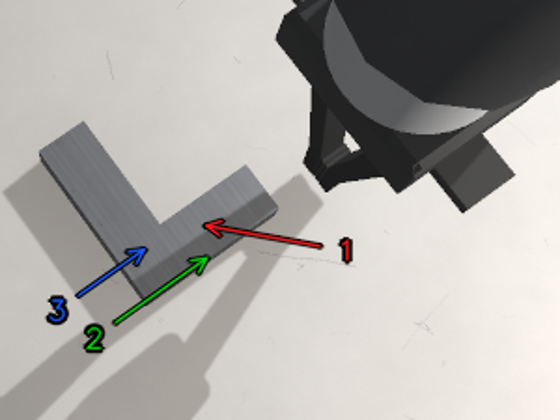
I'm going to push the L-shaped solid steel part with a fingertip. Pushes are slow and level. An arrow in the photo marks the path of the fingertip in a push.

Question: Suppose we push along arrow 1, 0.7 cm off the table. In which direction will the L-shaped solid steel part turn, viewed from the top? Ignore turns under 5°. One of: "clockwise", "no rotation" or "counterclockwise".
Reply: counterclockwise
